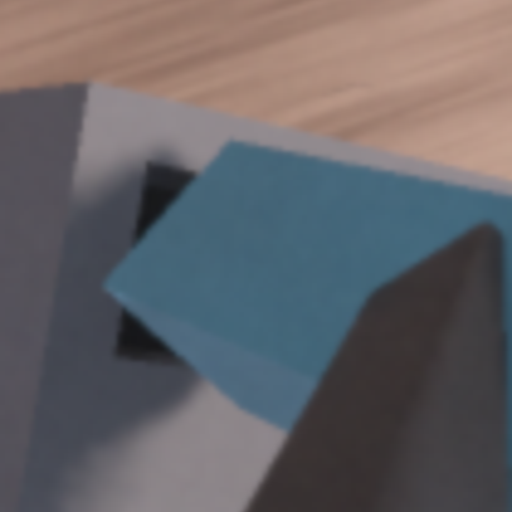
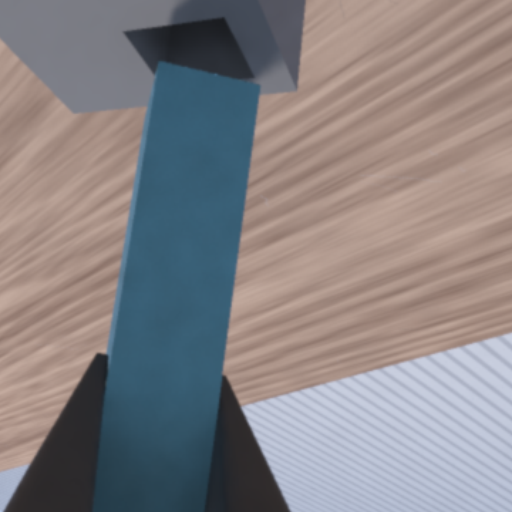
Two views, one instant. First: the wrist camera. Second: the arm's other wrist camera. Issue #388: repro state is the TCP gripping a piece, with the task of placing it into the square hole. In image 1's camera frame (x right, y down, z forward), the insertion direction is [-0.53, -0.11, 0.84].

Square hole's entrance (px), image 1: [222, 276]
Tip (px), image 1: [232, 274]
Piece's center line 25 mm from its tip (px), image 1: [324, 308]
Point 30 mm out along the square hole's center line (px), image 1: [331, 291]
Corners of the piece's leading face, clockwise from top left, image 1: [228, 139], [355, 266], [236, 406], [100, 284]
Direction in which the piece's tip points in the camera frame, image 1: [-0.52, -0.19, 0.83]
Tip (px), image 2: [199, 100]
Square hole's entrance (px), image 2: [191, 55]
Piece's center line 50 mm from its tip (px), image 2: [167, 321]
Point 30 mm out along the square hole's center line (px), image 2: [176, 186]
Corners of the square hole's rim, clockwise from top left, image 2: [122, 31], [224, 17], [255, 77], [163, 87]
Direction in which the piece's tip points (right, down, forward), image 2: [0.14, -0.97, 0.19]
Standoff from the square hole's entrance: 11 mm
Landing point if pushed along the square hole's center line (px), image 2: [205, 54]
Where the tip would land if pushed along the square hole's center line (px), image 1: [197, 270]
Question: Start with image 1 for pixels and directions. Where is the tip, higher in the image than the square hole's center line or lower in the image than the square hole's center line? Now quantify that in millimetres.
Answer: 0 mm
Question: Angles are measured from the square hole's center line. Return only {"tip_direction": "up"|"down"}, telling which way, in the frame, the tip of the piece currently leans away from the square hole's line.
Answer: {"tip_direction": "up"}
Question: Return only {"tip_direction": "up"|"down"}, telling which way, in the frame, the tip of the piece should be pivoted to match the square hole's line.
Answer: {"tip_direction": "down"}
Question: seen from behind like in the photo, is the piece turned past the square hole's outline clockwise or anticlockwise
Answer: clockwise
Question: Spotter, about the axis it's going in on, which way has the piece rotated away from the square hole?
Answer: Clockwise
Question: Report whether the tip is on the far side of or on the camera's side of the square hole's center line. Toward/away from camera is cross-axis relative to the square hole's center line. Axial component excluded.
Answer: Camera's side
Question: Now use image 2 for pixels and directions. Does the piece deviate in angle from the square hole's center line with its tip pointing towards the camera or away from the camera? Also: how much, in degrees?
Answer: Away, 4°
